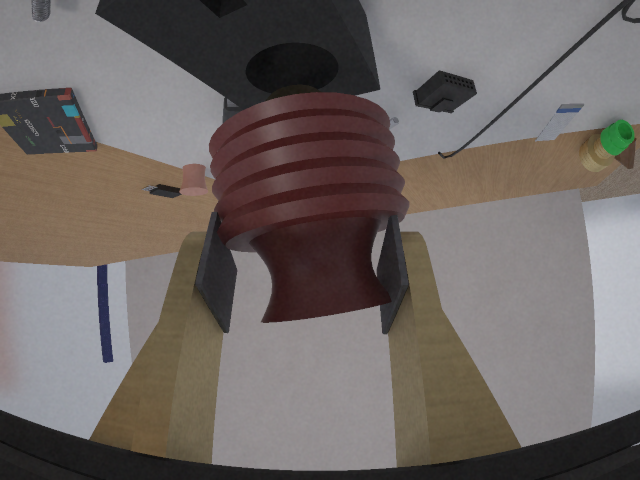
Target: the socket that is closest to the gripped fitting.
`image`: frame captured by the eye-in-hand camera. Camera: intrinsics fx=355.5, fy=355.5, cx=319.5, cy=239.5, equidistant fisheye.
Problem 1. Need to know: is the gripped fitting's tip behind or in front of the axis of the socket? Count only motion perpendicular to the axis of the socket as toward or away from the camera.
In front
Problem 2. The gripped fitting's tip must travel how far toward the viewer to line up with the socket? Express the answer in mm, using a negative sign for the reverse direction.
-3.8
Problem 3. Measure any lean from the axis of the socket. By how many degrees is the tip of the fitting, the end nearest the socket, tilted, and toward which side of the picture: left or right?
5° to the left
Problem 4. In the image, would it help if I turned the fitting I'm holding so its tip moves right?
Yes
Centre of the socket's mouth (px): (292, 71)
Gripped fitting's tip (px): (293, 100)
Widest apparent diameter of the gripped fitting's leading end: 55 px
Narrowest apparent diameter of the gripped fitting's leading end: 28 px
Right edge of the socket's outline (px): (338, 69)
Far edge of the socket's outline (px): (293, 94)
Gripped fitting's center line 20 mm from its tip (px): (306, 177)
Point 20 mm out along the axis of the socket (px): (296, 139)
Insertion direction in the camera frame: [-0.08, -0.99, 0.14]
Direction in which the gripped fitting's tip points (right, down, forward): [-0.16, -0.98, 0.15]
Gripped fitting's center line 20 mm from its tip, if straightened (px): (298, 179)
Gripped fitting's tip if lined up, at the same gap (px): (294, 107)
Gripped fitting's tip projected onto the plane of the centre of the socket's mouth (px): (291, 63)
